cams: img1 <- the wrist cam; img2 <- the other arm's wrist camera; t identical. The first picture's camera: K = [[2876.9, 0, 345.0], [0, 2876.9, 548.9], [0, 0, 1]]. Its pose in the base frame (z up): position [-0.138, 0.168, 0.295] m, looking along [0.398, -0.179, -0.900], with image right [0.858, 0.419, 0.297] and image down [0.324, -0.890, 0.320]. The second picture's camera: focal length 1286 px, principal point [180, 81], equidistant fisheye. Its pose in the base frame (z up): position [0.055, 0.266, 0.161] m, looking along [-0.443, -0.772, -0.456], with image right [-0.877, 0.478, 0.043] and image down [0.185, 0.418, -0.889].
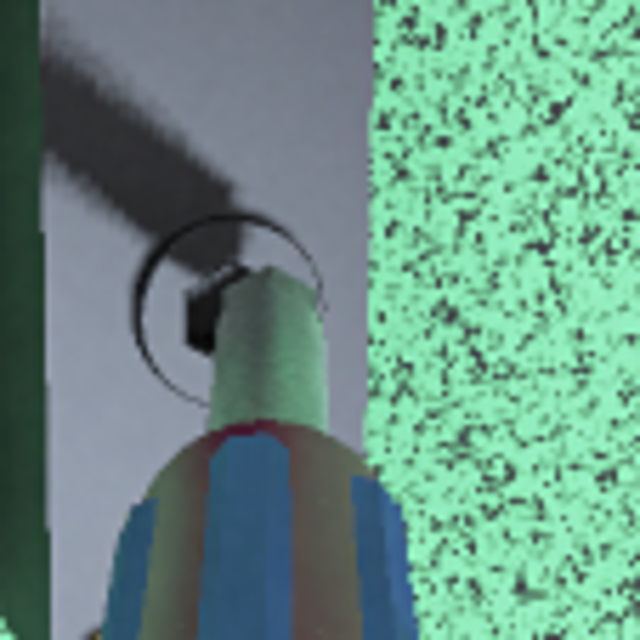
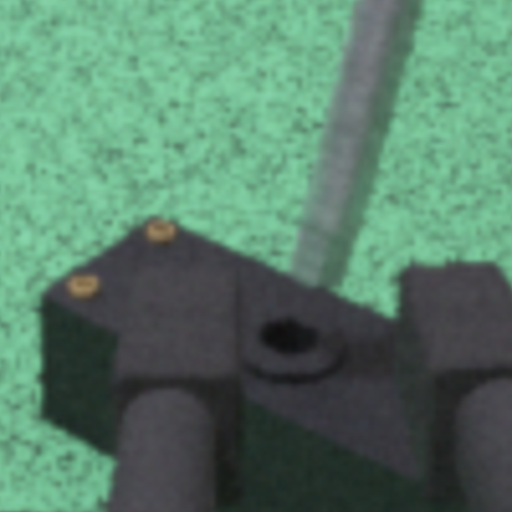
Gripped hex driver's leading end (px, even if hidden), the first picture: [269, 313]
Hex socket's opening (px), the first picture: [233, 315]
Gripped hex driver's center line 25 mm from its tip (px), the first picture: [269, 384]
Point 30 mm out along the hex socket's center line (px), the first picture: [321, 399]
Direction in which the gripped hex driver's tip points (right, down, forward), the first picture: [-0.02, -0.32, 0.95]
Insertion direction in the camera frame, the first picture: [-0.30, -0.32, 0.90]
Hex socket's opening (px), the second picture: [289, 335]
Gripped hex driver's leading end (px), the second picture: [314, 279]
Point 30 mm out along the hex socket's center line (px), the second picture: [306, 177]
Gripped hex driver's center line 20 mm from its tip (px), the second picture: [347, 159]
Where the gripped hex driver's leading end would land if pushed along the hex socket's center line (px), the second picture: [306, 343]
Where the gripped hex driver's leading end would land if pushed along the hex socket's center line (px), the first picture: [233, 281]
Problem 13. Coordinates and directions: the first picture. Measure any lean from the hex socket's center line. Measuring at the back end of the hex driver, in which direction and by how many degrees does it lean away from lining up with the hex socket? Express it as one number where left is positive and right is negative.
+16°
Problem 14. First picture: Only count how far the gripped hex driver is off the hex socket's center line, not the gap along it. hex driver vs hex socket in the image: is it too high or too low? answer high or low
high
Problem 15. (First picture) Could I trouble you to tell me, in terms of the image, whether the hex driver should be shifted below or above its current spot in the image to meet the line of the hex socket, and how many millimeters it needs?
Below, 3.4 mm
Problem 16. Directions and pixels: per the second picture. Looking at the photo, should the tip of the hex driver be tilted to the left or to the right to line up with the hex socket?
To the right.
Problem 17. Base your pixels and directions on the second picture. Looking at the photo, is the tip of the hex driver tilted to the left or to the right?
To the left.
